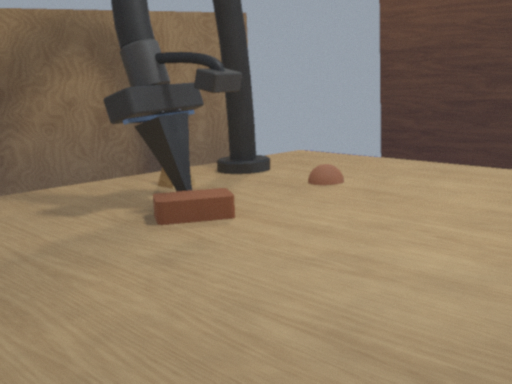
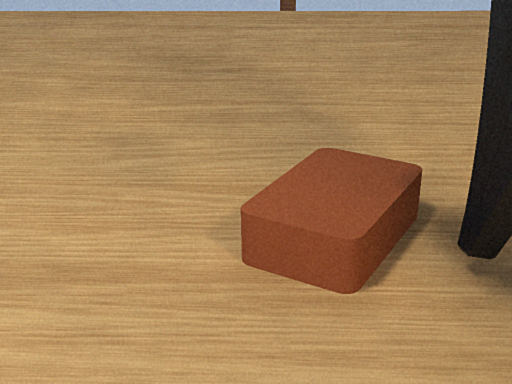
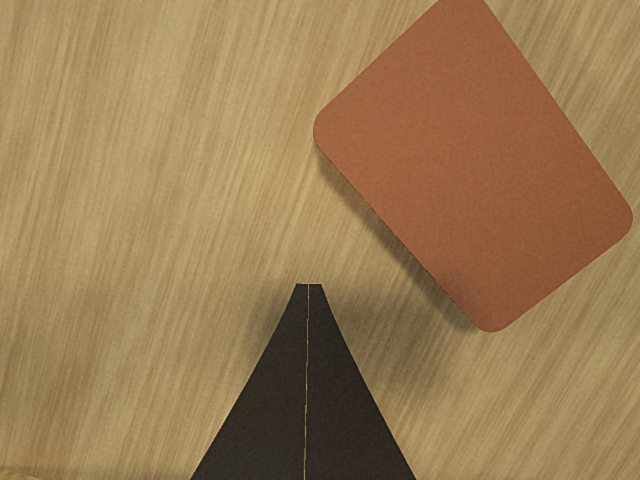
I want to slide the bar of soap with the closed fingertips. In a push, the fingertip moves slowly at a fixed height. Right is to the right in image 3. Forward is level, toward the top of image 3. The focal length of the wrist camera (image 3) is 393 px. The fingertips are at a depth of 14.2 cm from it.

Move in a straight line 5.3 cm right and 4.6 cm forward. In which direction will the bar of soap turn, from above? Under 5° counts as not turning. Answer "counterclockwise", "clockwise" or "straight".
straight

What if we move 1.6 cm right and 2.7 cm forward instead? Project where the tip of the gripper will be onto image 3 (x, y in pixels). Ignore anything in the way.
(355, 222)
